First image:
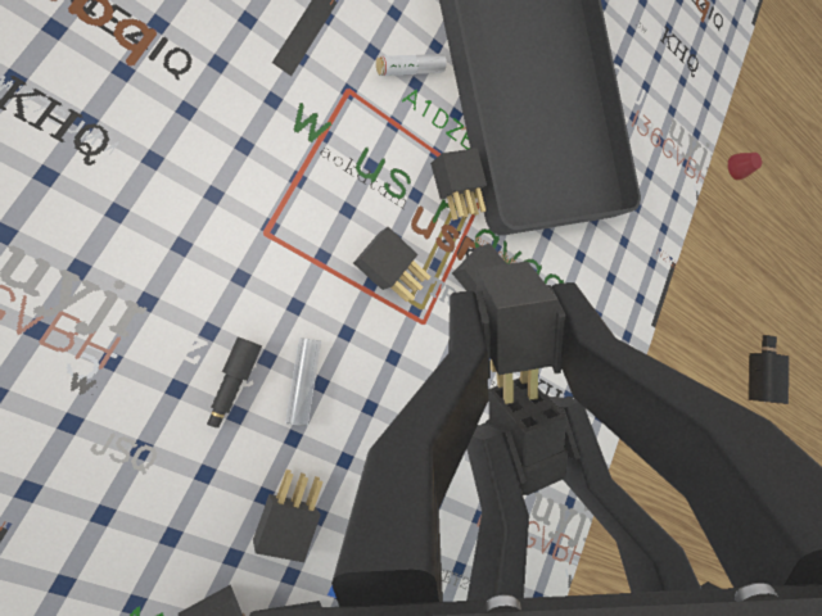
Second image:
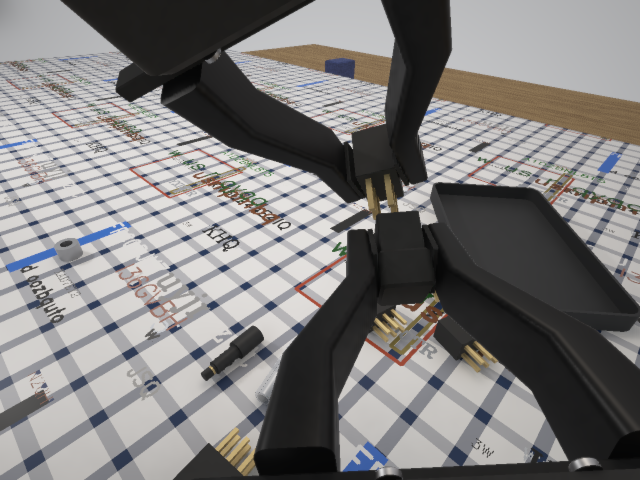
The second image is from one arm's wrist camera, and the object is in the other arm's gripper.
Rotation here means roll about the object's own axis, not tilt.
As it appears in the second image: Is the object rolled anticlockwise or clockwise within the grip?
Clockwise
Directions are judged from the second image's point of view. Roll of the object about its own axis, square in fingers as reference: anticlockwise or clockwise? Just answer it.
Clockwise
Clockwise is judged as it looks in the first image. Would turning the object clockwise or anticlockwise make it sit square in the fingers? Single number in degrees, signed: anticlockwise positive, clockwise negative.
-7.7
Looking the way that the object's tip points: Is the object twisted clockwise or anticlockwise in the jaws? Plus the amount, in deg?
Anticlockwise, 7.7 degrees
